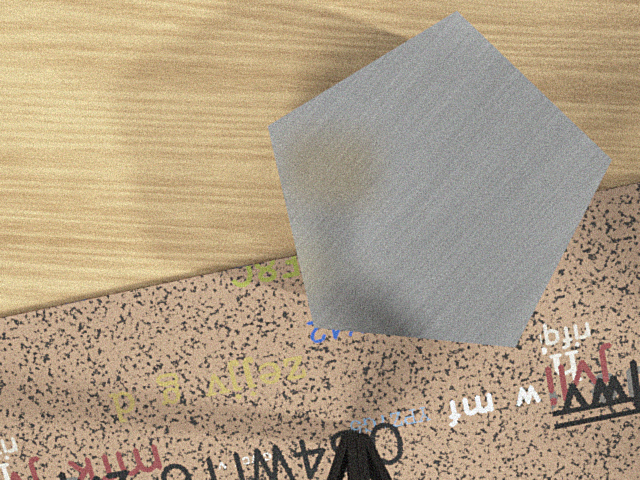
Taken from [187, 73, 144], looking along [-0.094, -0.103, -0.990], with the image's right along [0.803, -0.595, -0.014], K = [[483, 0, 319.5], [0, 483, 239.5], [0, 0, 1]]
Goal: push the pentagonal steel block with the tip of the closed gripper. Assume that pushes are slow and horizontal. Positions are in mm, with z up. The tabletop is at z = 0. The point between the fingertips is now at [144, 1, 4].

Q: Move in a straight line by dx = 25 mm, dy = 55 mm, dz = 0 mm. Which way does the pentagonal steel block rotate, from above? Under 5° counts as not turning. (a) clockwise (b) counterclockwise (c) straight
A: a

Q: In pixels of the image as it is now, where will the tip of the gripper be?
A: [315, 254]

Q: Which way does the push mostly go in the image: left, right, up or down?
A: up

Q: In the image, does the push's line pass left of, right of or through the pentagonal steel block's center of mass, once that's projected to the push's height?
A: Left of it

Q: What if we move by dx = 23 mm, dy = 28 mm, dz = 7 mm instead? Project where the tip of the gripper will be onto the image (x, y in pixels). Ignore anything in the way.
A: [364, 339]

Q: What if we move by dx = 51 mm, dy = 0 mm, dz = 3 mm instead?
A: [497, 353]

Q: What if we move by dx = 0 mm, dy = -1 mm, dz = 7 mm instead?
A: [358, 458]
